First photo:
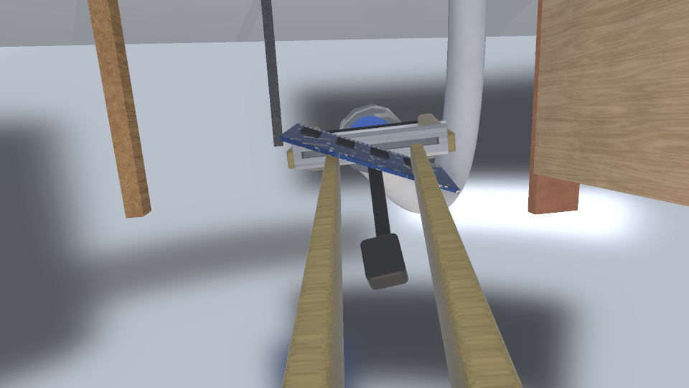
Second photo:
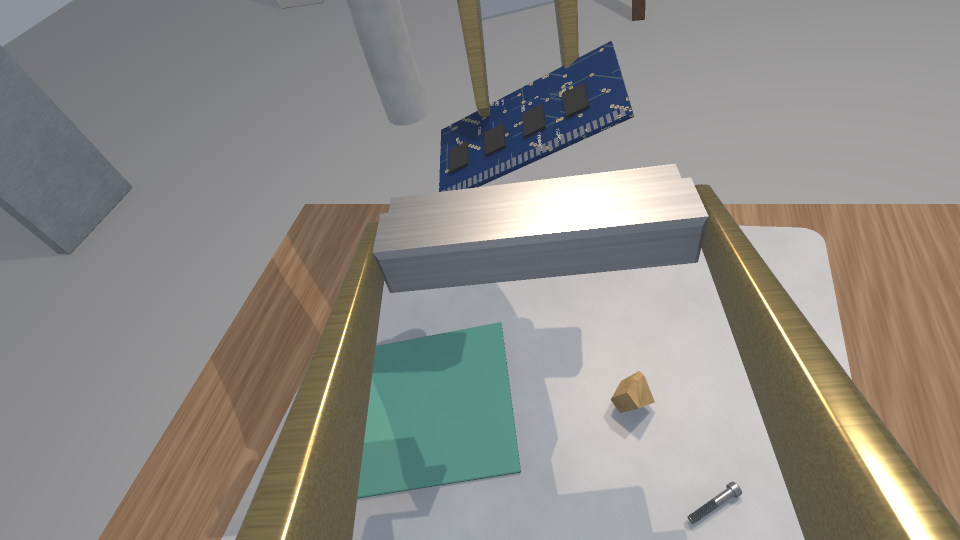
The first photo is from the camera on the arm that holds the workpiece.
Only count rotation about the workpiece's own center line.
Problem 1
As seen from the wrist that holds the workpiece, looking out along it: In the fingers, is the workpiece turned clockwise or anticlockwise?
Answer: clockwise
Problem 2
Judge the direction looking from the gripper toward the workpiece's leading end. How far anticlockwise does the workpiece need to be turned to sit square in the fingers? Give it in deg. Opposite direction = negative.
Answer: 23.2
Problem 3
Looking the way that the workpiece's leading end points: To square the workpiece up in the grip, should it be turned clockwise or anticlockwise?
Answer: anticlockwise
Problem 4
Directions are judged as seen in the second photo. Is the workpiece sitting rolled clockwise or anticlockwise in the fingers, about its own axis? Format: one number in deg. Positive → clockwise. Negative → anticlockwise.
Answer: -23.2
